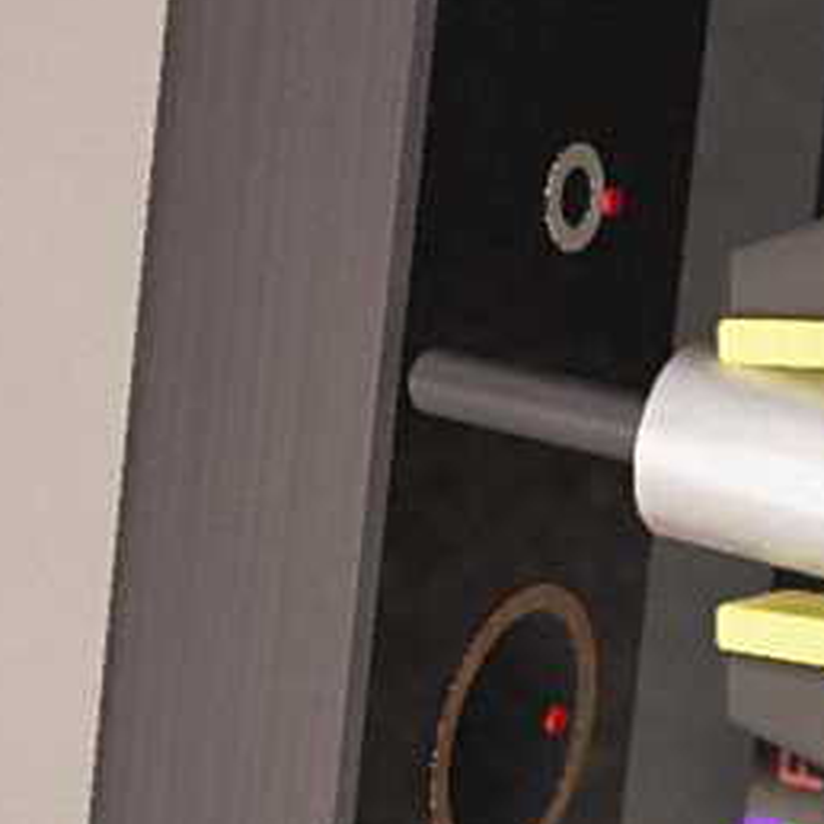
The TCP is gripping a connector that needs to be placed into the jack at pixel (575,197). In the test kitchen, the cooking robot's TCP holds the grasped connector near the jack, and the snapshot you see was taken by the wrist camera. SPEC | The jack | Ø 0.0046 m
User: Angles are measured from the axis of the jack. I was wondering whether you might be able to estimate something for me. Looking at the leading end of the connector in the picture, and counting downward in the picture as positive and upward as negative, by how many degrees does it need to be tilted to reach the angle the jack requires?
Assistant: +3°
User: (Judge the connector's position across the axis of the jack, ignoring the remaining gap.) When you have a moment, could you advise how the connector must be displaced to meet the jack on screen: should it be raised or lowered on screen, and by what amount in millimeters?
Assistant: Raised, 13 mm
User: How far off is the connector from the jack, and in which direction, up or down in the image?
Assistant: 13 mm down
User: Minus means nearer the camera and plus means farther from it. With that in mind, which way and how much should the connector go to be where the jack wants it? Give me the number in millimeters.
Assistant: +22 mm
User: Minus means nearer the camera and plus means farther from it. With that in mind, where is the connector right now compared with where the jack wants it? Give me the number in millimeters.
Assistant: -22 mm
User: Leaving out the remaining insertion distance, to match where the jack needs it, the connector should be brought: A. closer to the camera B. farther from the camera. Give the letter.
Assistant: B
